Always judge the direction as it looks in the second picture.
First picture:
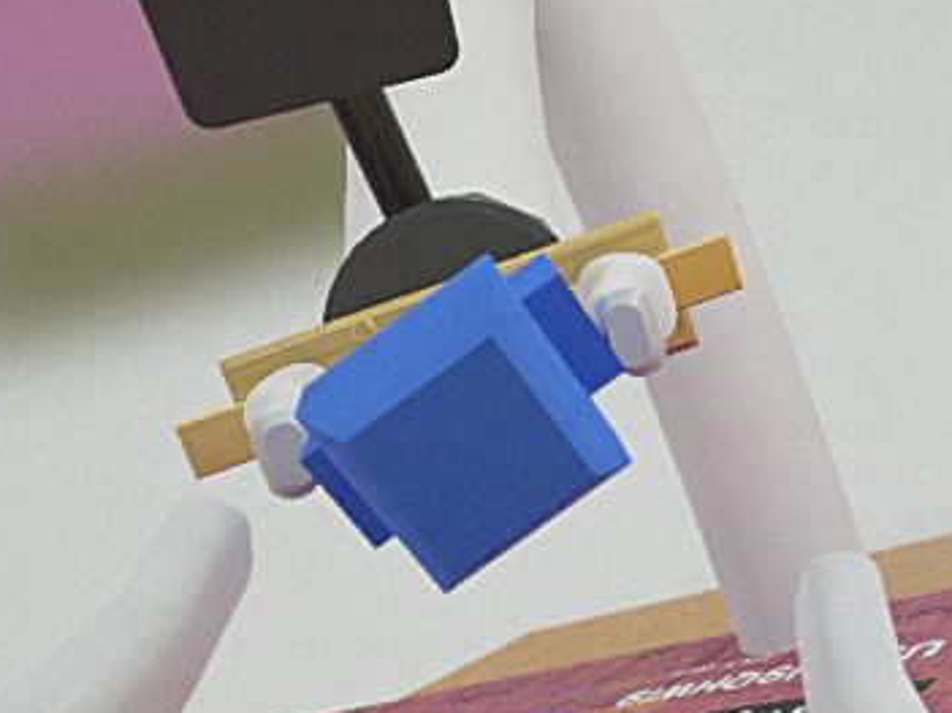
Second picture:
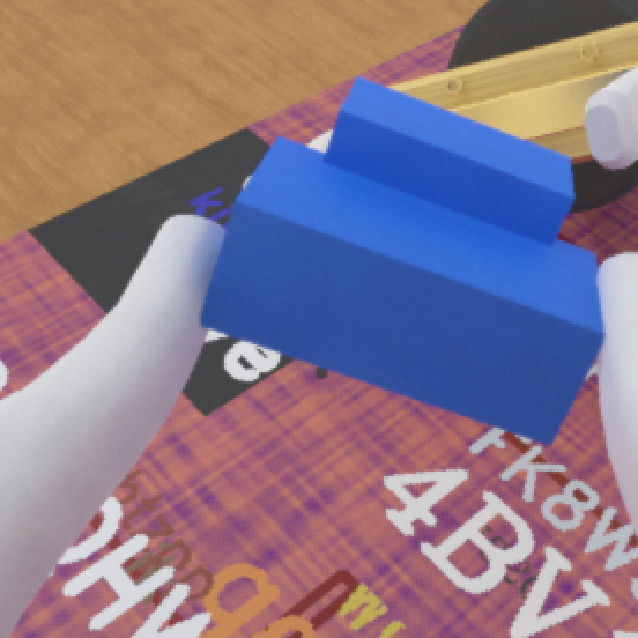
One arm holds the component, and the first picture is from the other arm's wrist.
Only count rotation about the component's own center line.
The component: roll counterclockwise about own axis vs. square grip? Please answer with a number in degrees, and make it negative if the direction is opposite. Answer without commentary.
-16.7
